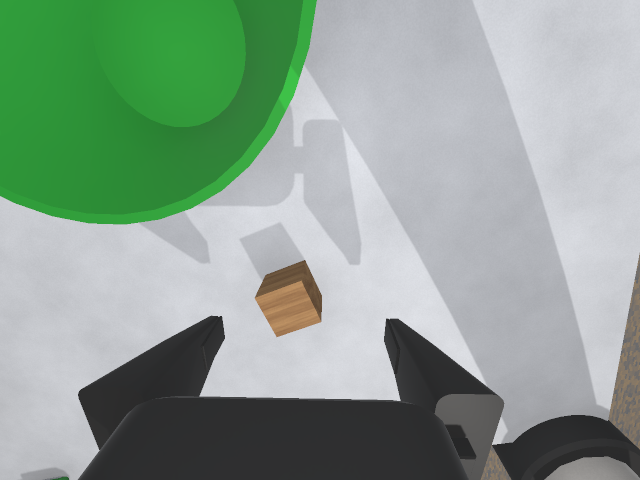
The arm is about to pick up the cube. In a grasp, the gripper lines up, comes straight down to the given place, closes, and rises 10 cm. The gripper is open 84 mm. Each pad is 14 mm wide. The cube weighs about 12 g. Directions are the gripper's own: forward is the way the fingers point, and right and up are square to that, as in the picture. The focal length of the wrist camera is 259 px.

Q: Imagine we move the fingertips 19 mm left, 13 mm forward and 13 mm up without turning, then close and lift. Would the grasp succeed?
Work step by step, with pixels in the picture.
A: Open fingertips: (196, 292) and (347, 294)
Their height above the table: 20 mm
Way in: clear.
The fingers overlap it by 7 mm from their tips.
Width at the pads: 30 mm
Once gripped, the pads press on it about 5° from head-on.
Weight: about 12 g
Center of mass: (291, 296), 6 mm horizontally from the middle of where it's gripped
The pads can hold that.
Answer: Yes.

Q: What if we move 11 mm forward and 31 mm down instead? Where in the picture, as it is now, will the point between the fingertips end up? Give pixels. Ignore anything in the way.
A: (306, 359)

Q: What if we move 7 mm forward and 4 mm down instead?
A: (305, 325)

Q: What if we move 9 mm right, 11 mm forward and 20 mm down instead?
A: (321, 344)

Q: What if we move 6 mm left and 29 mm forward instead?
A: (298, 298)

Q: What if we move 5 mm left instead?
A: (294, 328)
